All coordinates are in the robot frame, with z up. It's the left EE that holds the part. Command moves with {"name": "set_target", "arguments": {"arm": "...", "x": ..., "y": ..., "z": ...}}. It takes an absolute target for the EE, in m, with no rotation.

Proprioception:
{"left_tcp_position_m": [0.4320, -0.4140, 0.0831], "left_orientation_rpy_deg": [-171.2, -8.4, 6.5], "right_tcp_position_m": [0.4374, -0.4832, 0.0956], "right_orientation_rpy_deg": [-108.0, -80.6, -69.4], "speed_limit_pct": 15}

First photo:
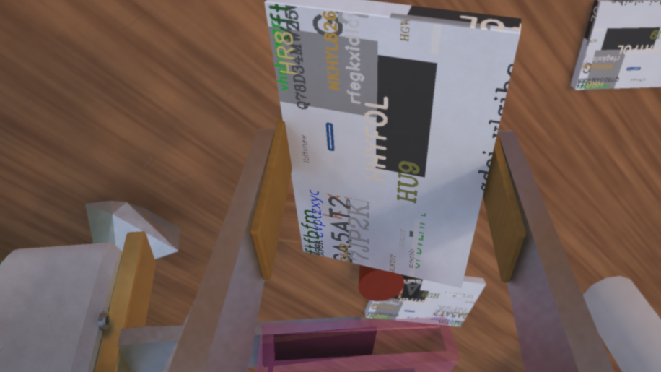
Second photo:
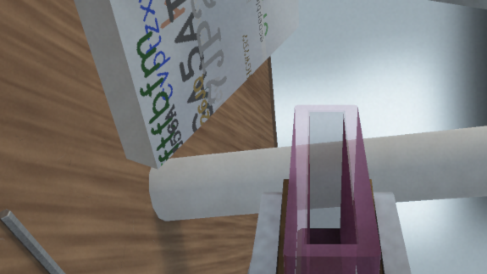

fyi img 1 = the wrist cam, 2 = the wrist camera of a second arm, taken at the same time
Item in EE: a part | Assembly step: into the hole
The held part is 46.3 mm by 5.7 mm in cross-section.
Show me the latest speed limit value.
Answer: 15%
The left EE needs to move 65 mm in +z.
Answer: {"name": "set_target", "arguments": {"arm": "left", "x": 0.4320, "y": -0.4140, "z": 0.1481}}
